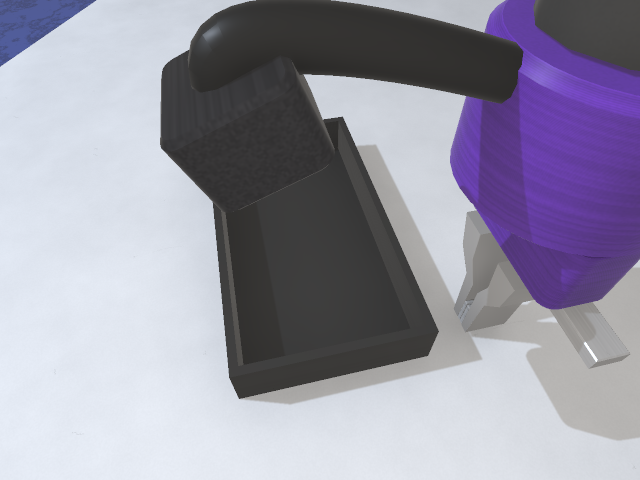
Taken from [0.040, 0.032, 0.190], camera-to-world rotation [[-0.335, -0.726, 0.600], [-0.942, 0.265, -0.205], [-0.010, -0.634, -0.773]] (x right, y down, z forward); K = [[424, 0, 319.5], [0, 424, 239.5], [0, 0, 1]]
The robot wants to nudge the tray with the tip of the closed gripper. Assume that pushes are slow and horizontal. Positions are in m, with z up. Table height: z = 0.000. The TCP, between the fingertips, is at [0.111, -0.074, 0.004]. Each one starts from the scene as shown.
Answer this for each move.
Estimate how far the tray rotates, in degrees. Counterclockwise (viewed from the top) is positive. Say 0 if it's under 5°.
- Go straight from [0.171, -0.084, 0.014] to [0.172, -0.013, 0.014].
-11
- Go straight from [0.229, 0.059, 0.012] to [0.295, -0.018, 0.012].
-21
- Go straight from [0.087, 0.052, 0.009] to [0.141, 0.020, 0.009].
0
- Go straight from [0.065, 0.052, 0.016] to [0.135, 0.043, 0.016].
-7
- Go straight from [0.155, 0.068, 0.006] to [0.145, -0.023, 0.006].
38
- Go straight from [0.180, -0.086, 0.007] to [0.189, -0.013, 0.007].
0
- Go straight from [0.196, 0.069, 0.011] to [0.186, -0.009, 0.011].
0
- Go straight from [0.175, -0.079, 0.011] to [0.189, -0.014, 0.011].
0
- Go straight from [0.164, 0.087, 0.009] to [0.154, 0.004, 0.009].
22
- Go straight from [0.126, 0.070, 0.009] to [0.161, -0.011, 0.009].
29
